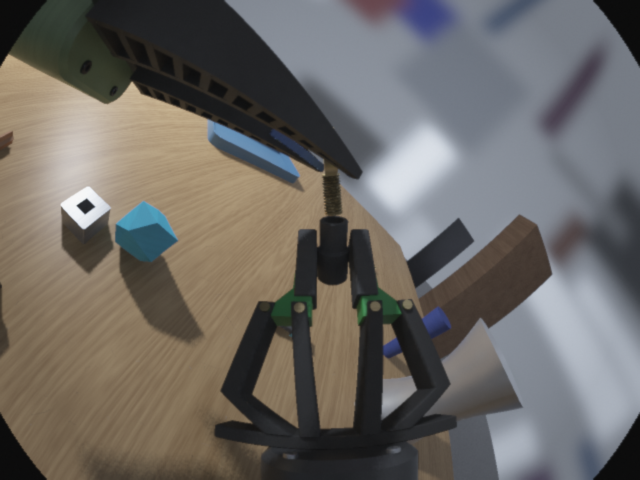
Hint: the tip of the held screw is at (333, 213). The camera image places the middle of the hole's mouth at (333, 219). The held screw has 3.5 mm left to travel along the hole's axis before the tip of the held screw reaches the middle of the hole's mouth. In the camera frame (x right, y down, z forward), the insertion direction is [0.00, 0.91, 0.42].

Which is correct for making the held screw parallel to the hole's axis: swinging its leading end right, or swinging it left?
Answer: Left
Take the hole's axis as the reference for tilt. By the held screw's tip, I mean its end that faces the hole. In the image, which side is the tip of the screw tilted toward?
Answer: Right
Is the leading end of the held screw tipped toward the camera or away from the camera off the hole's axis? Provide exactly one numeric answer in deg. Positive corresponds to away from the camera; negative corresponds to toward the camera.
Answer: -4
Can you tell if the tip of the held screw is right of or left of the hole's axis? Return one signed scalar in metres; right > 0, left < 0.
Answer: -0.0002
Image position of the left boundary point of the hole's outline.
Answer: (323, 219)
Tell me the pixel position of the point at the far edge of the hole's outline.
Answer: (334, 216)
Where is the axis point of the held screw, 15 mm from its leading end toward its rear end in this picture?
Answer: (331, 185)
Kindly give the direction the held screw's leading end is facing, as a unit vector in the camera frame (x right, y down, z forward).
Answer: [0.09, 0.93, 0.35]
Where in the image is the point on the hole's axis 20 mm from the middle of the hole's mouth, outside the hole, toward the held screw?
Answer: (334, 183)
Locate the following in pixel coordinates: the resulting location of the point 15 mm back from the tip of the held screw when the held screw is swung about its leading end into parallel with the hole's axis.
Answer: (334, 185)
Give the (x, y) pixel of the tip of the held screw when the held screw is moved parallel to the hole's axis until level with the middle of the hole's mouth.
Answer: (333, 219)
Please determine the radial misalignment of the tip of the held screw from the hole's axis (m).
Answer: 0.0002
